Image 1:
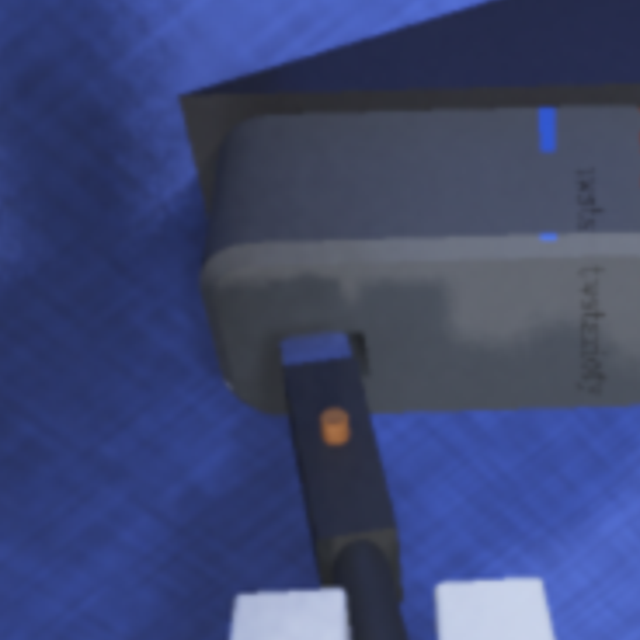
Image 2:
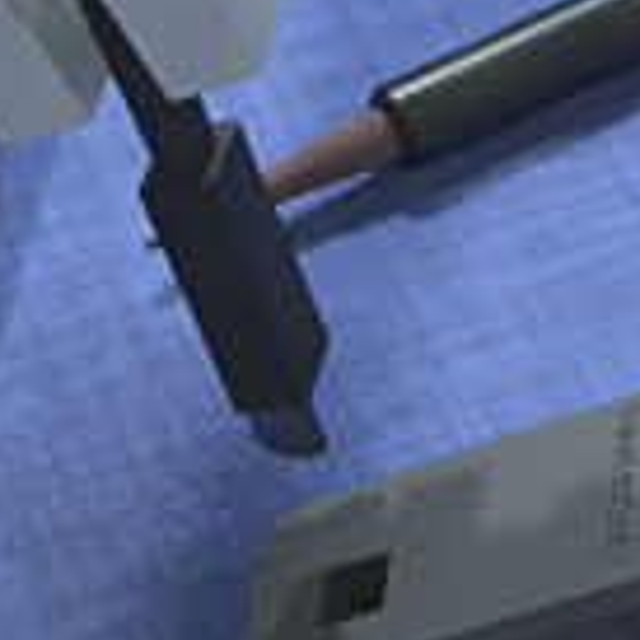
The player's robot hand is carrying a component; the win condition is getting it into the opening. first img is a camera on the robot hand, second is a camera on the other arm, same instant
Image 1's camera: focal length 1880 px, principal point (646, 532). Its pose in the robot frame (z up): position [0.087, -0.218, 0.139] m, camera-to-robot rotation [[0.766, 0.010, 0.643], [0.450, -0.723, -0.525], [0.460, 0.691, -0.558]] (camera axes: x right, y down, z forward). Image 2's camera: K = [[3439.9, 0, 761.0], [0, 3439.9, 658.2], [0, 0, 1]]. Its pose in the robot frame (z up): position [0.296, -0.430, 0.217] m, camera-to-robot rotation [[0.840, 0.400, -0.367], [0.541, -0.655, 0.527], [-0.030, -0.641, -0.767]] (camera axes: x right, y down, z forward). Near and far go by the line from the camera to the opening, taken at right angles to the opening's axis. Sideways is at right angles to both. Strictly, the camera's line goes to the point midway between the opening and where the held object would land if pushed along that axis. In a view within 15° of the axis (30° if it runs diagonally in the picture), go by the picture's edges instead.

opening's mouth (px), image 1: (334, 355)
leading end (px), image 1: (312, 347)
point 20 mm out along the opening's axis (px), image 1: (318, 530)
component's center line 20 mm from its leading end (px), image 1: (347, 508)
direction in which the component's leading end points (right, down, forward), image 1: [-0.25, -0.68, 0.69]
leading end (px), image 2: (312, 443)
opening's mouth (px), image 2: (354, 589)
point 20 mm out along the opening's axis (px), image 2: (206, 422)
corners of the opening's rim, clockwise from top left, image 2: (326, 571), (391, 550), (383, 608), (317, 629)
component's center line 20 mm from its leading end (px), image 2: (222, 233)
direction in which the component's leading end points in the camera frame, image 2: [0.24, 0.71, 0.66]
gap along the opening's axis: 7.6 mm
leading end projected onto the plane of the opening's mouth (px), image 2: (365, 504)
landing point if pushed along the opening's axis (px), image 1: (318, 284)
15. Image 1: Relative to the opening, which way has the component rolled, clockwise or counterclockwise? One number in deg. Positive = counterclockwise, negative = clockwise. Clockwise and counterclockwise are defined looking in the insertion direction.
-3
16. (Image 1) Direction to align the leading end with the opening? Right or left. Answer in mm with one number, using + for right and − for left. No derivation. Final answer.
+1.9
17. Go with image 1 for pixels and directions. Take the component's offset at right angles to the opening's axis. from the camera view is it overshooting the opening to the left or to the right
to the left
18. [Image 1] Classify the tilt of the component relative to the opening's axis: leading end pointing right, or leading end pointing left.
left
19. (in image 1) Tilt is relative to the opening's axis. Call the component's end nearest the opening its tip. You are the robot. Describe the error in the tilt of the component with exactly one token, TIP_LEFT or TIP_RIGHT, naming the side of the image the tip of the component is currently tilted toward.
TIP_LEFT
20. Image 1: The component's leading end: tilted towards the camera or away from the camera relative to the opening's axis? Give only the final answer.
away
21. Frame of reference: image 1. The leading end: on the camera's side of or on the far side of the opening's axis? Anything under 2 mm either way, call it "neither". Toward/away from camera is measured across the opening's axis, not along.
camera's side
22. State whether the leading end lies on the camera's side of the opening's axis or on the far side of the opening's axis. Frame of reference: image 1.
camera's side
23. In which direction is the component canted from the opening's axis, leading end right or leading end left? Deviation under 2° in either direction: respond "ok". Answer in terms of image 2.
left
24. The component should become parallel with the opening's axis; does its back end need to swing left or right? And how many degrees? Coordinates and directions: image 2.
14° left
